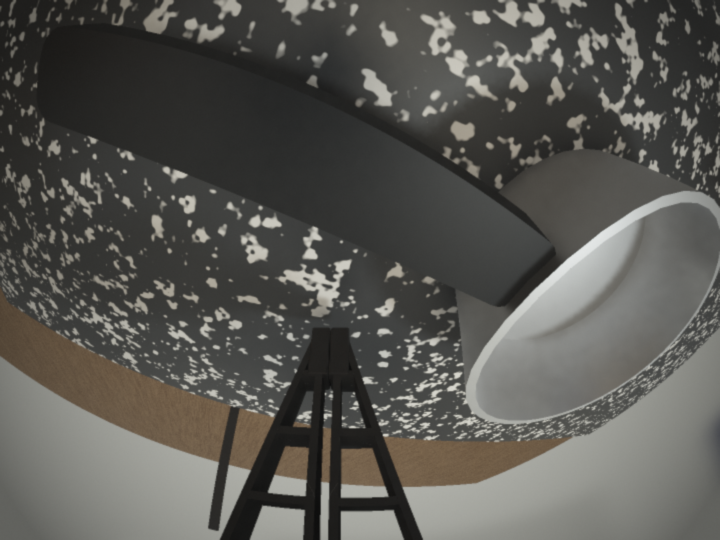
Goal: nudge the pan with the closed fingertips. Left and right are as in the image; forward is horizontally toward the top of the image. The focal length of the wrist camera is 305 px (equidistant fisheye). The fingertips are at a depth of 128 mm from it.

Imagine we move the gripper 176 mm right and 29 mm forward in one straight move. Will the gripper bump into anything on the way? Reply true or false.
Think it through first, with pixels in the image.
Path of the gripper's tip: (331, 336) to (656, 277)
Height above the table: 15 mm to 15 mm
After 33 mm, a finger hits the pan at (467, 391).
Answer: true

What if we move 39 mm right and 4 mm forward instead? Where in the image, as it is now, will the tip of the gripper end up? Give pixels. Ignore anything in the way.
(422, 329)

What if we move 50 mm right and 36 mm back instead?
(431, 376)

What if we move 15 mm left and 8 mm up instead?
(293, 352)
